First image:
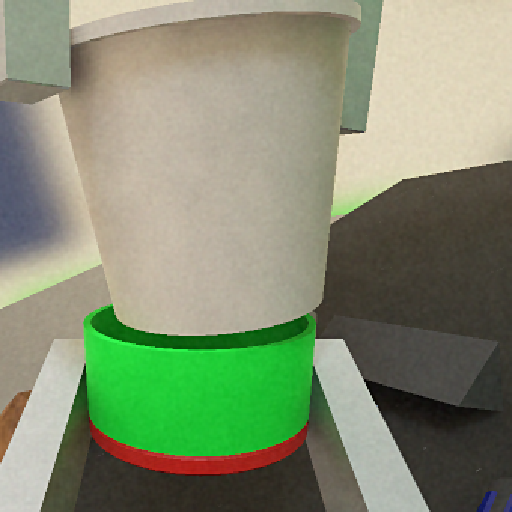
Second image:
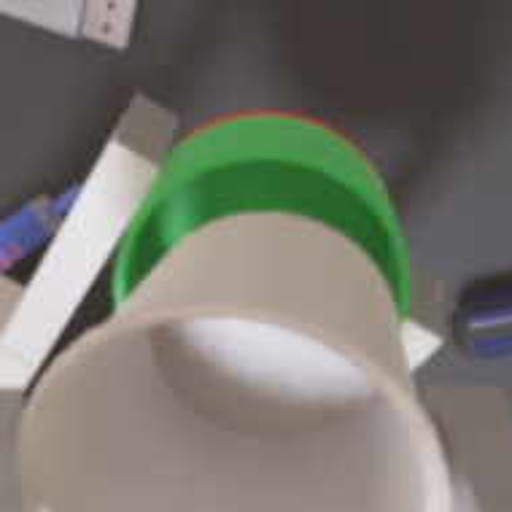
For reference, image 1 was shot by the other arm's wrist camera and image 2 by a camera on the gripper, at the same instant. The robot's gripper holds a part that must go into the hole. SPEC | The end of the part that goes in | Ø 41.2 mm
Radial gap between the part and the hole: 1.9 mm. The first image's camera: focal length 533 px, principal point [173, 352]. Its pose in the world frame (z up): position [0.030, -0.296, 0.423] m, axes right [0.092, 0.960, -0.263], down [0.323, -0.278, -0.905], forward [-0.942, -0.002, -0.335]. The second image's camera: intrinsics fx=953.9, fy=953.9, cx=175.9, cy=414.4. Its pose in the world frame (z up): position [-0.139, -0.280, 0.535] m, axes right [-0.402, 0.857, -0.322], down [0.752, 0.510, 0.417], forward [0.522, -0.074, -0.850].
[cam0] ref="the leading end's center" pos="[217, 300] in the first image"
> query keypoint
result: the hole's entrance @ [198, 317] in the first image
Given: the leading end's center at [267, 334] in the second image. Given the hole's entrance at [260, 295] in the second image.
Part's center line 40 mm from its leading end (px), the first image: [199, 79]
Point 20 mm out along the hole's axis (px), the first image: [199, 219]
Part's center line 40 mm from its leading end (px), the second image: [230, 475]
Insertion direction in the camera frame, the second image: [0.08, -0.52, 0.85]
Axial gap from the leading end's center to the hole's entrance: 4 mm
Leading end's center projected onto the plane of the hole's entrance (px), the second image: [267, 322]
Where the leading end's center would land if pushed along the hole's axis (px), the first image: [216, 321]

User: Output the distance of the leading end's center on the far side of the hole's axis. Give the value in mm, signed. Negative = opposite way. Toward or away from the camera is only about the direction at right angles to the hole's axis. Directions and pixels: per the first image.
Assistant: -3

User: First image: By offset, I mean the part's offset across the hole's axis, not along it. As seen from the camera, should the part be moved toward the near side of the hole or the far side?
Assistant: far

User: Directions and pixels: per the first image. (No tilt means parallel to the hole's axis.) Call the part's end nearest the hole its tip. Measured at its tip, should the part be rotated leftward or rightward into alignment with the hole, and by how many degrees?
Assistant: Leftward, 5°

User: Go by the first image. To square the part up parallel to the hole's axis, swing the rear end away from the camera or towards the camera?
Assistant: Away

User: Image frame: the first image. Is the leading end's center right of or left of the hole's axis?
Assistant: Right

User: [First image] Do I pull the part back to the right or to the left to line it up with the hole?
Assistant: left

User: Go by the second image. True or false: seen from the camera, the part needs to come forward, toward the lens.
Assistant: True

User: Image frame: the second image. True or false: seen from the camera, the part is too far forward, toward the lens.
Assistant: False
